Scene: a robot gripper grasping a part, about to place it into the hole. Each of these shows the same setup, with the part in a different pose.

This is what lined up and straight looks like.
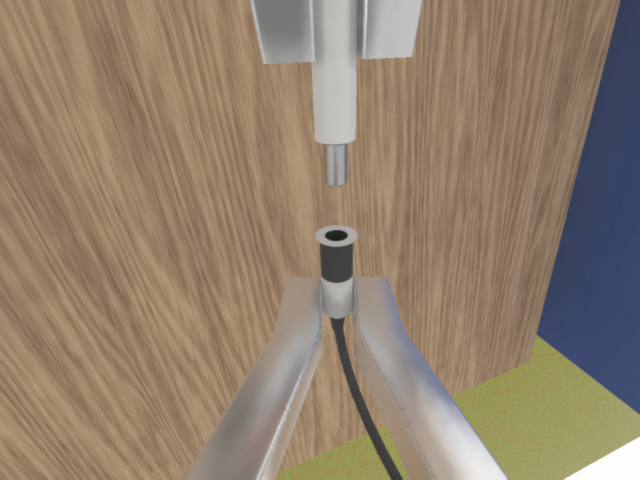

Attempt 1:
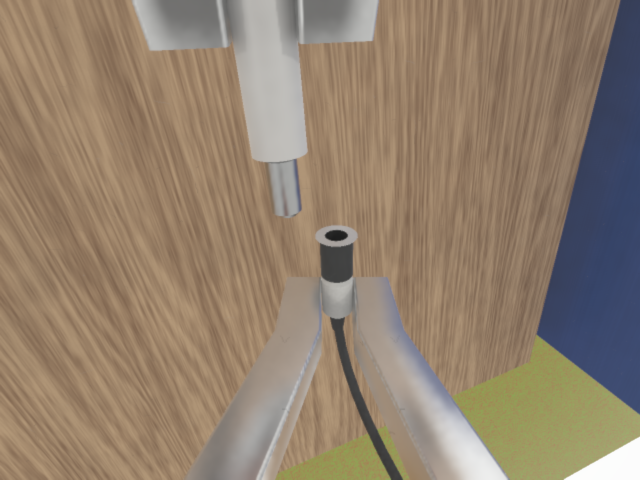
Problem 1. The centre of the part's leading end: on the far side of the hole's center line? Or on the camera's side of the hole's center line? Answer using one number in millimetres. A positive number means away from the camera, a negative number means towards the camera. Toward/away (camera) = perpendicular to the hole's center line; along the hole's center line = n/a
-23
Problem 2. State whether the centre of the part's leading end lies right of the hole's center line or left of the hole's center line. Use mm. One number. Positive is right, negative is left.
-10
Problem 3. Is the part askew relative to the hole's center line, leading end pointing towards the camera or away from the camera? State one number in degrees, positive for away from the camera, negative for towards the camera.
0
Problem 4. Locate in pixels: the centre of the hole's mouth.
(336, 235)
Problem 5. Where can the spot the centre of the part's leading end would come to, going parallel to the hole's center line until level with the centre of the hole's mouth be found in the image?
(294, 293)
